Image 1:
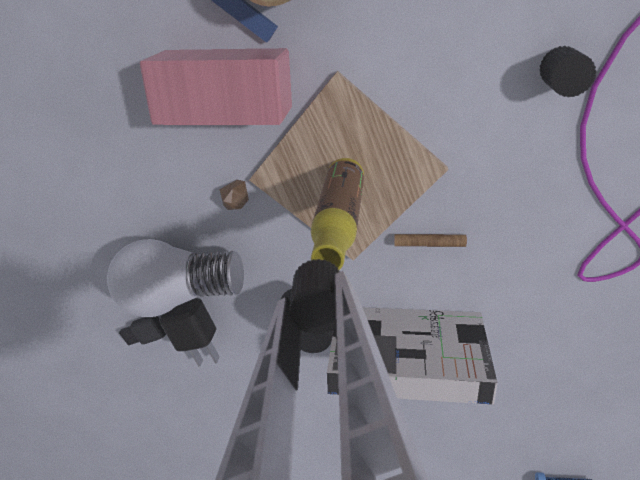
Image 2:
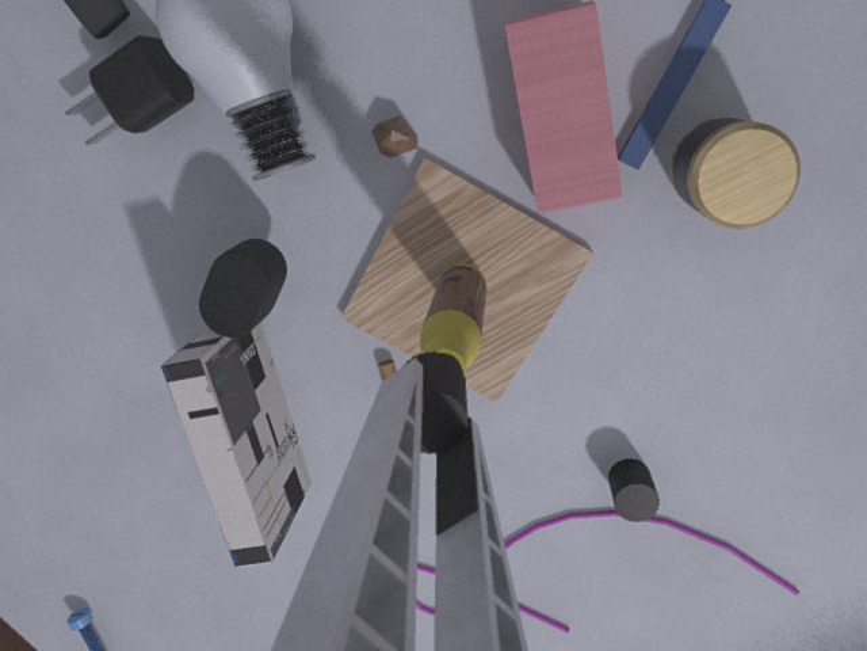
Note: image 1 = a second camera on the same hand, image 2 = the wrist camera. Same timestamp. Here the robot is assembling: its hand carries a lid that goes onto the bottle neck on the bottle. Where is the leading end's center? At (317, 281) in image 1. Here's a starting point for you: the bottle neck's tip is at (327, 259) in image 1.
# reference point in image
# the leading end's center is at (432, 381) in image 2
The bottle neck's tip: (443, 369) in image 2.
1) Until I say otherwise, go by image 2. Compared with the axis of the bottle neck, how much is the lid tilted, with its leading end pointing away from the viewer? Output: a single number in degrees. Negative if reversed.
-4.5

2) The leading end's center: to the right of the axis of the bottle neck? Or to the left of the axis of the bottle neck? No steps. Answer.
left

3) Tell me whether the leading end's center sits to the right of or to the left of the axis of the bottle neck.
left

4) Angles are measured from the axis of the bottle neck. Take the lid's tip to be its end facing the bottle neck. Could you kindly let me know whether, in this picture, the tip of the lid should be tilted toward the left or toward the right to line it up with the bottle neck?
The tip should be tilted toward the right.

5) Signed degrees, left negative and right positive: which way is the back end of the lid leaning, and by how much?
+6.6°

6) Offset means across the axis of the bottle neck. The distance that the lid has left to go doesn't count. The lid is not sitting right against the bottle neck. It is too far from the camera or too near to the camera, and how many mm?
Too near to the camera, by 1.3 mm.

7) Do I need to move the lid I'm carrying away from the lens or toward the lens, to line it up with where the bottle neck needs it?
I need to move it away from the lens.
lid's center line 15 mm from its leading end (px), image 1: (317, 302)
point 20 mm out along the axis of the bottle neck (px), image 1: (321, 288)
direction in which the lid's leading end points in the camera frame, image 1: [0.01, -0.42, 0.91]
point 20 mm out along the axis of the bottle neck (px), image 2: (436, 398)
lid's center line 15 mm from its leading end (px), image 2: (431, 410)
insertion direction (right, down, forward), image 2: [0.10, -0.33, 0.94]
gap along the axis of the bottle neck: 12.8 mm
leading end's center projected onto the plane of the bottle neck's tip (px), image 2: (436, 363)
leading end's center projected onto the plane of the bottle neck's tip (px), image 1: (321, 263)
